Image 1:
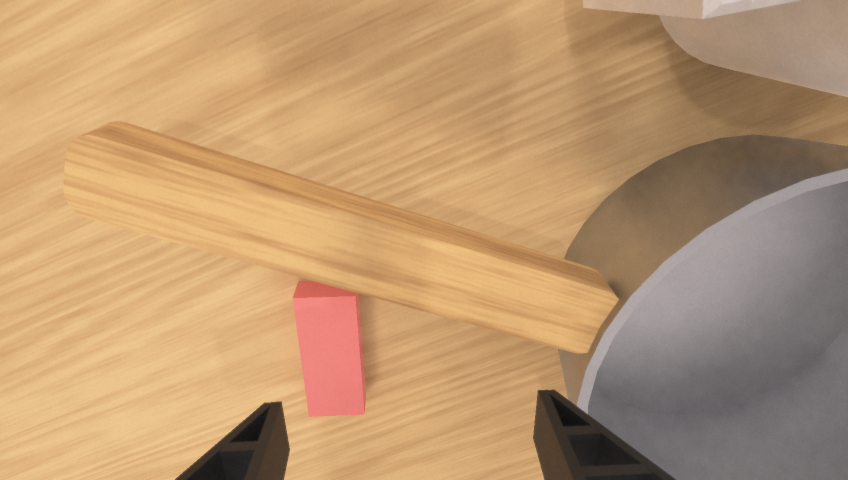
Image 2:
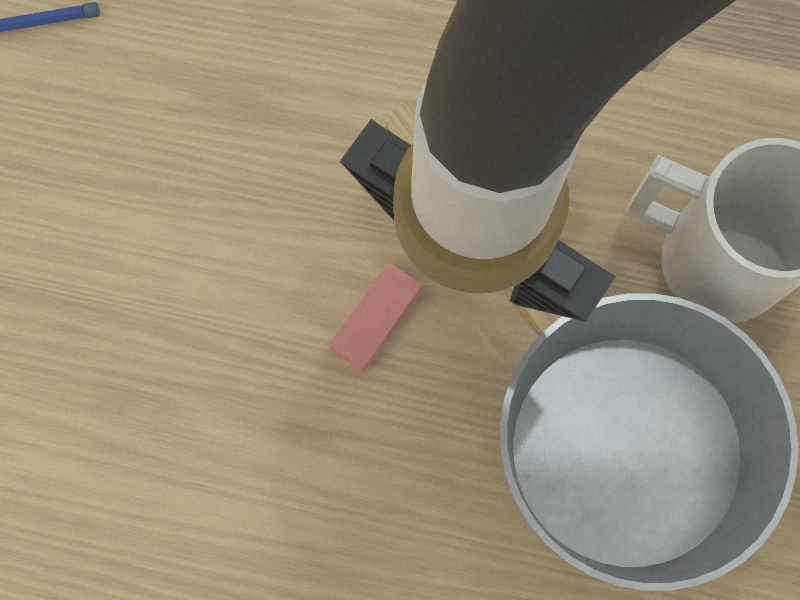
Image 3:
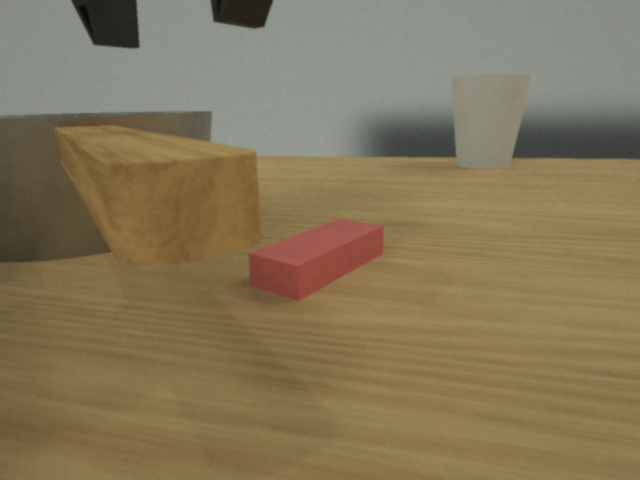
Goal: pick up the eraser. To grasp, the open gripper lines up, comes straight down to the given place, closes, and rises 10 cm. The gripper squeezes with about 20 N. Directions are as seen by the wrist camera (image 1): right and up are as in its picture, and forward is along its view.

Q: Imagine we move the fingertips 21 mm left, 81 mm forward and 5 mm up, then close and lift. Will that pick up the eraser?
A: Yes.

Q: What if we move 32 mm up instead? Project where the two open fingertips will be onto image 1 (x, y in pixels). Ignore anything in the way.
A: [286, 293] and [535, 283]

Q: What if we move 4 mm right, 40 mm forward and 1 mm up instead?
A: [333, 377] and [522, 369]

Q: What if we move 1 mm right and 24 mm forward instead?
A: [310, 396] and [519, 386]
